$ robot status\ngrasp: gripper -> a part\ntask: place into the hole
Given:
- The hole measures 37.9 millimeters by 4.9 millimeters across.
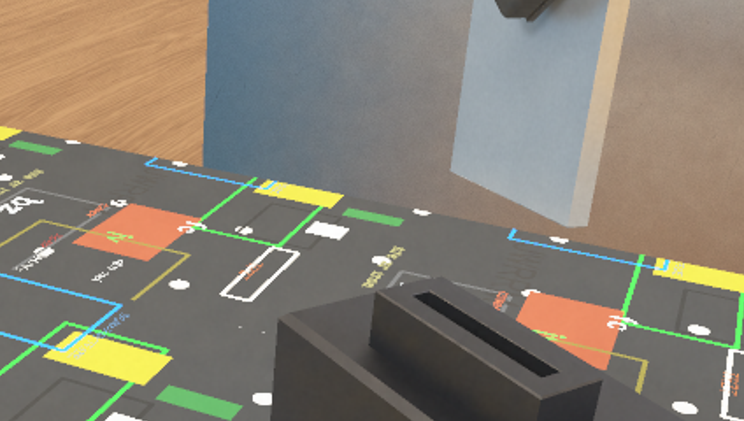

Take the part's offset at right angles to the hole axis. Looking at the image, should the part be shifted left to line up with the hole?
Yes
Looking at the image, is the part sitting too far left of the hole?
No
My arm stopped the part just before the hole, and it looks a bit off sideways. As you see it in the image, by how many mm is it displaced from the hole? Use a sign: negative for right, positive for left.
-2 mm
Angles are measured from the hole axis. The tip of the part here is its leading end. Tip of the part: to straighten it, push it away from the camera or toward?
Away
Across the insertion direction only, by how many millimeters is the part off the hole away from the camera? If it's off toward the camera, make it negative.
-2 mm
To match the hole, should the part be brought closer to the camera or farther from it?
Farther
